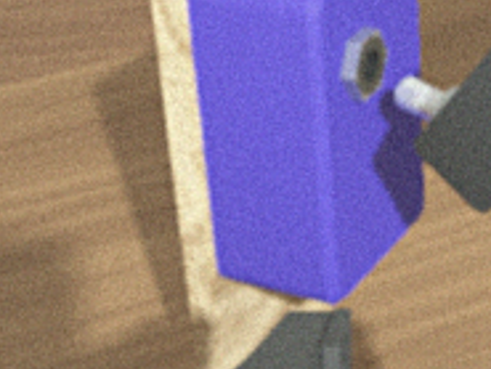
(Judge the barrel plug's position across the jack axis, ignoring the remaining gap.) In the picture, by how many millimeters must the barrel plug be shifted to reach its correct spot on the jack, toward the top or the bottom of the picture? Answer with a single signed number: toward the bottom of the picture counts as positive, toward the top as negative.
-3.3 mm
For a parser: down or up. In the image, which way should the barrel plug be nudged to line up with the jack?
up
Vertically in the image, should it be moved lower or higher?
Higher
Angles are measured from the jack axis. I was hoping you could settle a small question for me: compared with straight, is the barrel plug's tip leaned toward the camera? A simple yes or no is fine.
No
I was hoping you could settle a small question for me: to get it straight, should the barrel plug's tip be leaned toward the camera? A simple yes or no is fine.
Yes
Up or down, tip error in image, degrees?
Up 13°
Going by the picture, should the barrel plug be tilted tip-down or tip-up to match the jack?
tip-down
